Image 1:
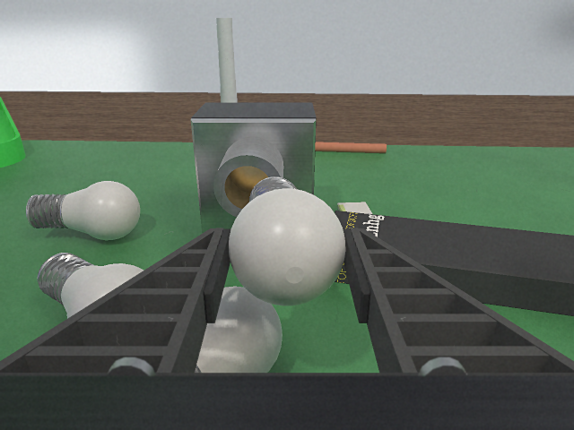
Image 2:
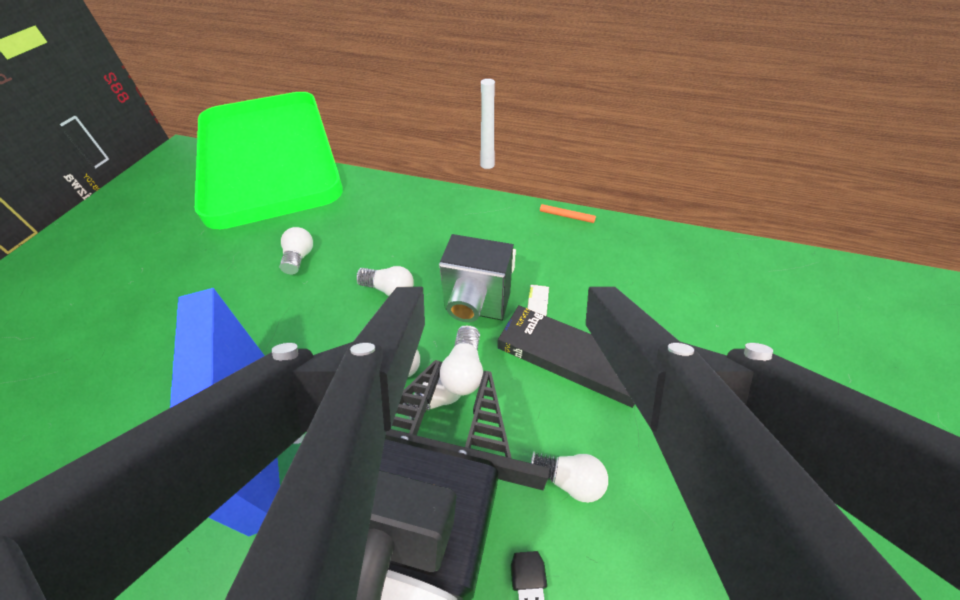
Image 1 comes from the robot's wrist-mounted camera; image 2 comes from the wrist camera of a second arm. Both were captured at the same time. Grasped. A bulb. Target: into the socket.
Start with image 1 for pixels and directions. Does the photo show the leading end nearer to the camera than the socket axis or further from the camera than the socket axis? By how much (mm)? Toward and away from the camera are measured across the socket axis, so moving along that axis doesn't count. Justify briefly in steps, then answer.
Image 1: leading end at [274, 200], socket at [248, 188]
Image 2: leading end at [468, 332], socket at [462, 311]
Let g be the gap along the axis, d the offset away from image 1's camera, and s the offset to the right in image 1
s ≈ 9.6 mm
In image 1 it looks 1.8 mm out along the axis: 0.39 g + 0.92 d - 0.07 s = 1.8
In image 2 it looks 12.8 mm out along the axis: 0.82 g + 0.58 d - 0.04 s = 12.8
Solving: g = 20.2 mm, d = -5.9 mm
Answer: nearer, 5.9 mm

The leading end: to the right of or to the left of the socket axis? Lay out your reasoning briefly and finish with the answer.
Leading end at [274, 200], socket at [248, 188]
Gap along the axis ≈ 20.2 mm
Pushed straight in, it lands at [275, 178]
Its miss has a component of 25.7 px to the right
Scale that way ≈ 2.67 px/mm
Offset = 25.7 / 2.67 = 9.6 mm
Answer: right

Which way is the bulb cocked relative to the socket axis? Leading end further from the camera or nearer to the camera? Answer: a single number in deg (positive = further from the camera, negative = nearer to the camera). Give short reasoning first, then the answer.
Leading end at [274, 200]
30 mm back along its center line: [284, 237]
If it were straight, that would be at [270, 245]
The difference has a component of 9.5 px nearer to the camera
At about 3.32 px/mm, that's 9.5 / 3.32 = 2.9 mm
Its tail end leans asin(2.9 / 30) = 6° that way, so its leading end points further from the camera
Answer: 6

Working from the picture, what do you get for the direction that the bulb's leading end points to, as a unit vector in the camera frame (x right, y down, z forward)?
[-0.12, -0.36, 0.92]

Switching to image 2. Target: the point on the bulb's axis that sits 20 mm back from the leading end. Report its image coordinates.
[464, 354]

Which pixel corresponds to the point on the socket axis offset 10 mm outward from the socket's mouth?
[459, 322]

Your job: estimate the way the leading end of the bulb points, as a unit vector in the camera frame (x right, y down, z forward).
[0.12, -0.72, 0.68]

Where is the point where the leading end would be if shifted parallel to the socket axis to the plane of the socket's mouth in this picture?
[475, 311]

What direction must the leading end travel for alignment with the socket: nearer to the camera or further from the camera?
further

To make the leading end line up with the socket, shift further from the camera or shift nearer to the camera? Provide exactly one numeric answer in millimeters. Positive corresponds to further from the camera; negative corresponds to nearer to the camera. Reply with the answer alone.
6.3
